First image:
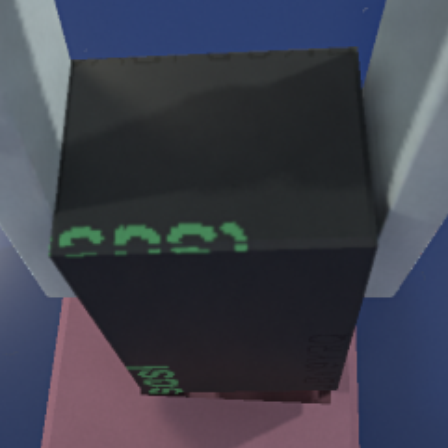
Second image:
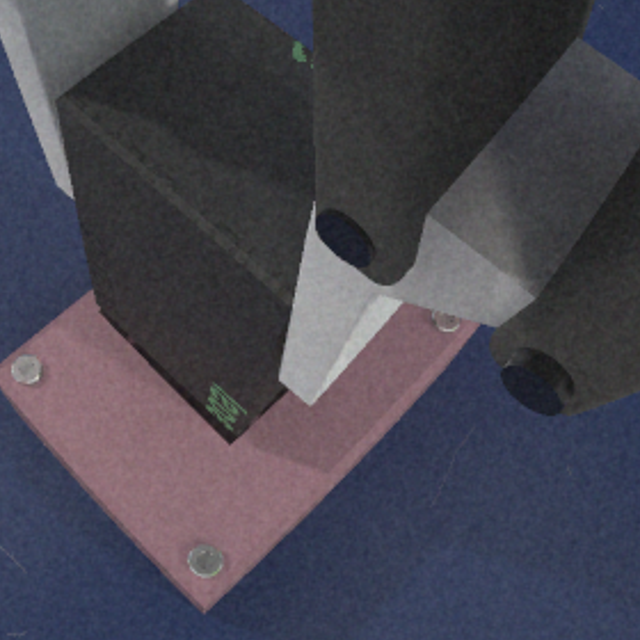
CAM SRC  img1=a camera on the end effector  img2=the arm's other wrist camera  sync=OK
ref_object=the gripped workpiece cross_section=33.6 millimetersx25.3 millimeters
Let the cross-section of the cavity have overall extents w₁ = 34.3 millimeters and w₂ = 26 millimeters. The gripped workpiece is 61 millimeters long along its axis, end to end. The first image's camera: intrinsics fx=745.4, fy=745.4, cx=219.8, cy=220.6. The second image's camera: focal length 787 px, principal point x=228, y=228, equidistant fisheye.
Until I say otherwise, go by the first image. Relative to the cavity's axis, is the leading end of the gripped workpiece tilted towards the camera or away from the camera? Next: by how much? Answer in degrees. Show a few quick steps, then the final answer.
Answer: If it were straight, the gripped workpiece would be seen about 17° from end-on
It's seen about 19° from end-on
Its upper end leans 19 - 17 = 2° away from the camera, so its leading end points towards the camera
Final answer: 2° towards
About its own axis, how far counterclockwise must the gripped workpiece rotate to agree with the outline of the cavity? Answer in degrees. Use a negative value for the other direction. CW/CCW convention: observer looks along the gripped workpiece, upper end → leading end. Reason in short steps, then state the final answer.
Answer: Across its leading end, its midline runs from x=151, y=325 to x=328, y=321
Matched to the cavity, that would run from x=151, y=321 to x=328, y=325
So it's rolled about 3° counterclockwise
Final answer: -3
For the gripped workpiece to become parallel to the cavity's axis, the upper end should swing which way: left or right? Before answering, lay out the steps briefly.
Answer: Leading end at x=239, y=323
50 mm back along its center line: x=218, y=191
If it were straight, that would be at x=247, y=198
The difference has a component of 29.2 px left
At about 8.23 px/mm, that's 29.2 / 8.23 = 3.5 mm
Its upper end leans asin(3.5 / 50) = 4° that way, so its leading end points right
Final answer: Right
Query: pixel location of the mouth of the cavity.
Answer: x=238, y=329
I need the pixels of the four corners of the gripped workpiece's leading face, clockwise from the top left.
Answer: x=154, y=265, x=324, y=260, x=332, y=386, x=148, y=389
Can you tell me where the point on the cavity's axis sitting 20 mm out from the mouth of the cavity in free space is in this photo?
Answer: x=240, y=293
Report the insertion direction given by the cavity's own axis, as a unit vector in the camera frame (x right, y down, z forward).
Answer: [0.00, 0.43, 0.90]
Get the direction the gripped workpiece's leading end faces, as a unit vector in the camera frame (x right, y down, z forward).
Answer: [0.07, 0.44, 0.89]
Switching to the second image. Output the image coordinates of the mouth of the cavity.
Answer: x=215, y=329
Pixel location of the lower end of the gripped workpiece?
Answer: x=215, y=320
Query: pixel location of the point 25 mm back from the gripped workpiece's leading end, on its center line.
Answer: x=225, y=261
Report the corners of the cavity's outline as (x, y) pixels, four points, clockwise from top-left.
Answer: x=98, y=311, x=201, y=227, x=333, y=347, x=230, y=445
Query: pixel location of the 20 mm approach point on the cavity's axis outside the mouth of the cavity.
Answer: x=218, y=280
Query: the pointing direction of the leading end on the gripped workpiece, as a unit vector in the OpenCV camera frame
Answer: [-0.08, 0.45, 0.89]
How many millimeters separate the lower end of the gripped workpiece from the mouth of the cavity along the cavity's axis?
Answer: 4.1 mm
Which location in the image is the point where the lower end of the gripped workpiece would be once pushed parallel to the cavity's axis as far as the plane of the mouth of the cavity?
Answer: x=214, y=329
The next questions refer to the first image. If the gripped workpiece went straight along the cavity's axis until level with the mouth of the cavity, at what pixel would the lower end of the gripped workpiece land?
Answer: x=238, y=329
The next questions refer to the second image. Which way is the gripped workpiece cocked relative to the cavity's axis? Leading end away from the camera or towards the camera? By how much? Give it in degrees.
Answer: 3° away
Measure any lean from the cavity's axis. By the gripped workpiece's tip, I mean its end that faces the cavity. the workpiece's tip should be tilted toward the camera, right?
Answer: yes
